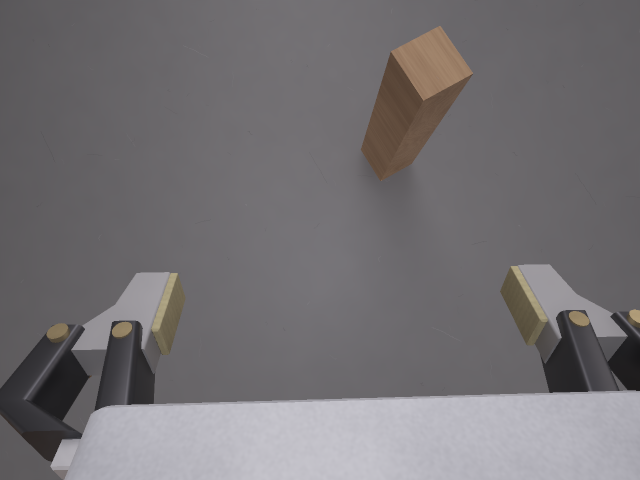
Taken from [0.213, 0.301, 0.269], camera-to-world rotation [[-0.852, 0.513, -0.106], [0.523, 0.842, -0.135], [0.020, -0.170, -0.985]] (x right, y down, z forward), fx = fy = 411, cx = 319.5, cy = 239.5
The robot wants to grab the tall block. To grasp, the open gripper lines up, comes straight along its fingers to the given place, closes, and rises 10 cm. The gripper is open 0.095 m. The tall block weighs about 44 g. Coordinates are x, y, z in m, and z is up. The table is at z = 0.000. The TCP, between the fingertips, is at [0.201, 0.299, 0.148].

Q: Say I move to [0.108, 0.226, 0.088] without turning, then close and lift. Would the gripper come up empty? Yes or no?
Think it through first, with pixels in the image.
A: Open fingertips: [319, 62] and [513, 60]
Their height above the table: 0.088 m
Way in: clear.
The fingers overlap it by 0.038 m from their tips.
Width at the pads: 0.033 m
Once gripped, the pads press on it head-on.
Weight: about 44 g
Center of mass: [403, 120]
The pads can hold that.
Answer: No

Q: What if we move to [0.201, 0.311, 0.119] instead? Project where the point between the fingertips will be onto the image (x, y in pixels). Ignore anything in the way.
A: [356, 316]
